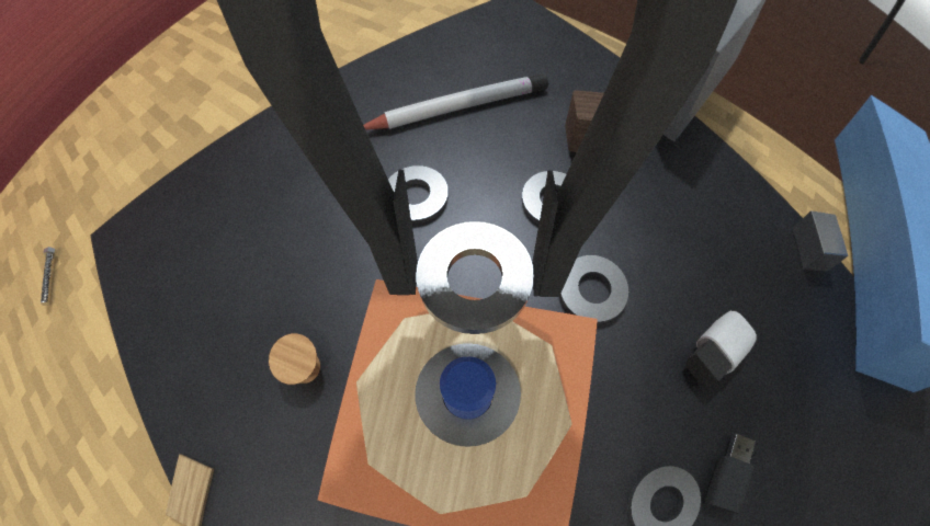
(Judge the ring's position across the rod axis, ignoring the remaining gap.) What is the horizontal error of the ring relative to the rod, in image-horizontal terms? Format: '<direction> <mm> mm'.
right 1.4 mm
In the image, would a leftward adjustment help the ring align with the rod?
Yes
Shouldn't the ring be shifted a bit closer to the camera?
Yes
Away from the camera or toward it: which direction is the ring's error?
Away from the camera.
